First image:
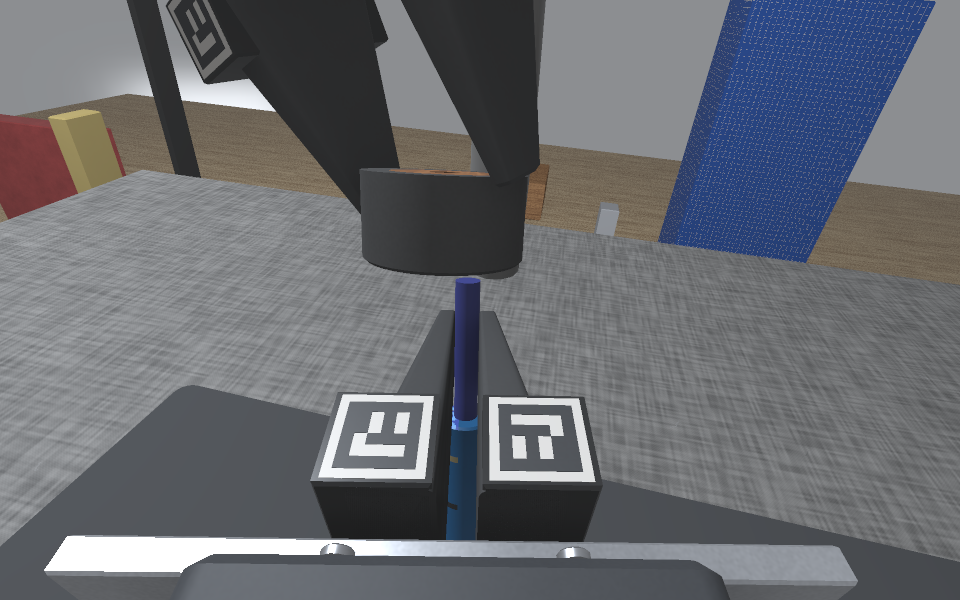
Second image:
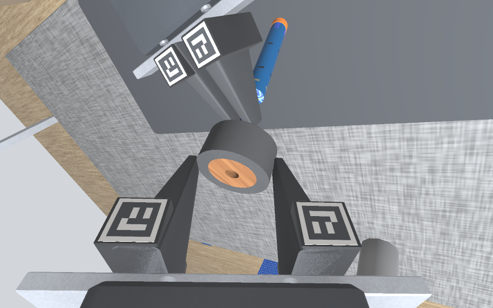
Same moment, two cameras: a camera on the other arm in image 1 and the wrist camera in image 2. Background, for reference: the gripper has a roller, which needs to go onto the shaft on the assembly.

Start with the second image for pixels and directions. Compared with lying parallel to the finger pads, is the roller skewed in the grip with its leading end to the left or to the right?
Right
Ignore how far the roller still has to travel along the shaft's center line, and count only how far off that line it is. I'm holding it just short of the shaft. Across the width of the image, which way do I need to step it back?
To the left.
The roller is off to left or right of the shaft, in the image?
Right
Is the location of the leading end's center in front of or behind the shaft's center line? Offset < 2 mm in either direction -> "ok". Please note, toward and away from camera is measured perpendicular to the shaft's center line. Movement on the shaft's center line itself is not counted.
In front
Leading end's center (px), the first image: (443, 257)
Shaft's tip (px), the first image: (467, 280)
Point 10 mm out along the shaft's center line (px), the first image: (468, 239)
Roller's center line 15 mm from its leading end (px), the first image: (444, 194)
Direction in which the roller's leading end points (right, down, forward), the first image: [-0.04, 0.96, 0.29]
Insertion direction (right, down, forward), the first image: [-0.02, 0.96, 0.28]
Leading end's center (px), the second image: (243, 143)
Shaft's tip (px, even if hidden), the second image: (238, 139)
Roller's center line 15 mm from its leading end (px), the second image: (235, 166)
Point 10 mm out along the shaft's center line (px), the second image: (233, 152)
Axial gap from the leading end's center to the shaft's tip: 0.56 cm
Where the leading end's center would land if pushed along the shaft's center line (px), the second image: (245, 136)
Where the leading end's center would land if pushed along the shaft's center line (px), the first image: (443, 280)
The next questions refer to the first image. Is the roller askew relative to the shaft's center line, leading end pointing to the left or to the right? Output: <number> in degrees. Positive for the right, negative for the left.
-1
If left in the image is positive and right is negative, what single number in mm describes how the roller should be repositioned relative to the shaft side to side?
-6.0 mm
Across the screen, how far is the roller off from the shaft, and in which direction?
6.0 mm to the left
